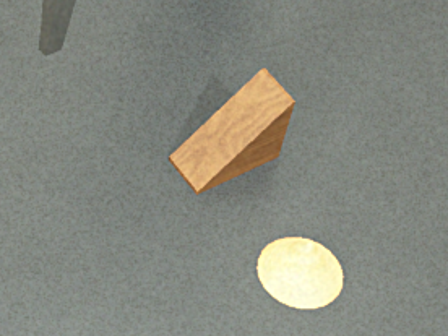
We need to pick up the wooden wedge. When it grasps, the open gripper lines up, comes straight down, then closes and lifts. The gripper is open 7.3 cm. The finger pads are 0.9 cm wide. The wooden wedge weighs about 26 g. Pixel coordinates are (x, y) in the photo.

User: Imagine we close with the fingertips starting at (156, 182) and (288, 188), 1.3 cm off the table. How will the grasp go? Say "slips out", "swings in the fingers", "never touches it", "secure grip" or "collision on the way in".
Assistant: never touches it
